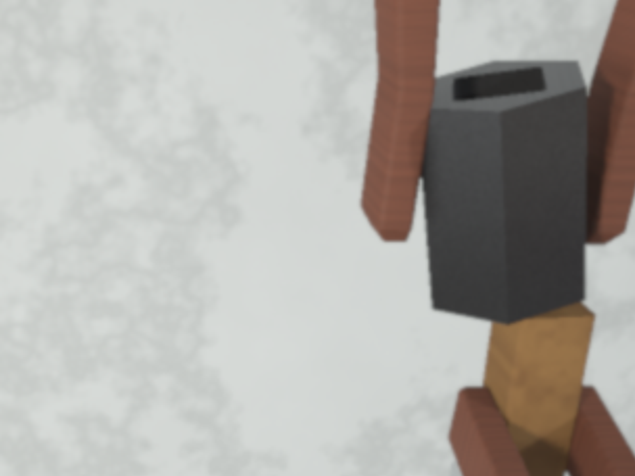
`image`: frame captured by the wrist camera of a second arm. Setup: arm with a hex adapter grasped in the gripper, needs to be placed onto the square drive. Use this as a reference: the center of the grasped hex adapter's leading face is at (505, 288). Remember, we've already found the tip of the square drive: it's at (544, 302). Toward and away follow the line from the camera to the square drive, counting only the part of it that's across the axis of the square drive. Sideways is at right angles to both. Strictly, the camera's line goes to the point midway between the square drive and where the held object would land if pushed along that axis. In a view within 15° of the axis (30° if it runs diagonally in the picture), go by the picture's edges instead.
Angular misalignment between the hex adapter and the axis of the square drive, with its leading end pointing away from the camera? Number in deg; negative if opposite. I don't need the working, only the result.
6
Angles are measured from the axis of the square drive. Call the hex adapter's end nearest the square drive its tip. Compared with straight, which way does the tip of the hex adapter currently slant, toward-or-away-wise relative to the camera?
Away from the camera
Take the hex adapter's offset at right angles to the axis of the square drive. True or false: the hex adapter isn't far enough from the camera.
True
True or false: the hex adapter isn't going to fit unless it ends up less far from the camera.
False
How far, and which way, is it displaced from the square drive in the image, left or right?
4.8 mm left
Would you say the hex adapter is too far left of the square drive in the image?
Yes
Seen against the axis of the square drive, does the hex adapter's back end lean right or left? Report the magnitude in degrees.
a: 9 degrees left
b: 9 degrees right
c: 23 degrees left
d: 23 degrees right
a
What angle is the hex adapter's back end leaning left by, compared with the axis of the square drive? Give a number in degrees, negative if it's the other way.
9
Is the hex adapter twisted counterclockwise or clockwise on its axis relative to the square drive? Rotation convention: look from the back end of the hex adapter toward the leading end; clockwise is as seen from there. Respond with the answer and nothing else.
Clockwise
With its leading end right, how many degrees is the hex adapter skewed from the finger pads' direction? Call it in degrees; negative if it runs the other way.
14
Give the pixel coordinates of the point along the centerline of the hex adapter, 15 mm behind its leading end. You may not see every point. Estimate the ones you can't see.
(501, 174)
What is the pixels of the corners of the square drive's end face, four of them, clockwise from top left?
(493, 290), (565, 287), (598, 316), (522, 319)
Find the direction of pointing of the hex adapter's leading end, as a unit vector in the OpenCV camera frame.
[0.20, 0.86, 0.48]
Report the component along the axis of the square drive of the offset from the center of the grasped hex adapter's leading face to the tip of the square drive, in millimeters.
2.3
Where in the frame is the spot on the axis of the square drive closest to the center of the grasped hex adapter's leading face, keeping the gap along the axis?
(547, 286)
